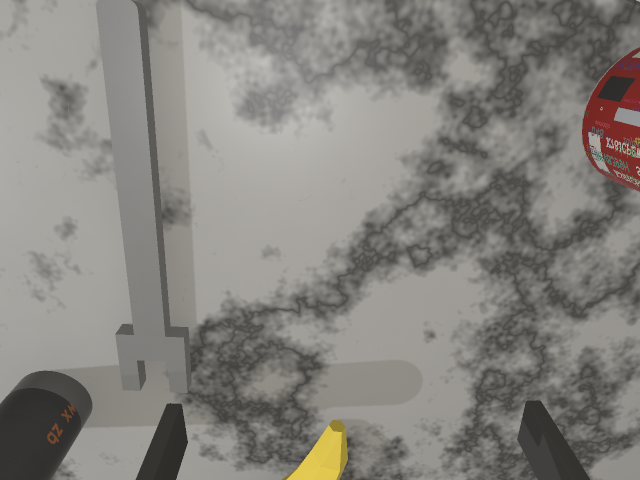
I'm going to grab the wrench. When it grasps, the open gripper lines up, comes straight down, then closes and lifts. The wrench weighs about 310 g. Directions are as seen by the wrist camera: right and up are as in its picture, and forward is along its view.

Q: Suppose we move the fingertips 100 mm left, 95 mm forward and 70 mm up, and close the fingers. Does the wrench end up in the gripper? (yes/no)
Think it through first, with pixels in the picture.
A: Open fingertips: (38, 200) and (231, 199)
Their height above the table: 7 mm
Way in: clear.
The fingers overlap it by 3 mm from their tips.
Width at the pads: 17 mm
Once gripped, the pads press on it head-on.
Weight: about 310 g
Center of mass: (144, 243), 24 mm horizontally from the middle of where it's gripped
The pads can hold that.
Answer: yes

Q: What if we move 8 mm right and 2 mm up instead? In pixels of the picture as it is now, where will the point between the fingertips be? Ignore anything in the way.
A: (382, 411)

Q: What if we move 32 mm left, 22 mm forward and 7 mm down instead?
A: (251, 415)
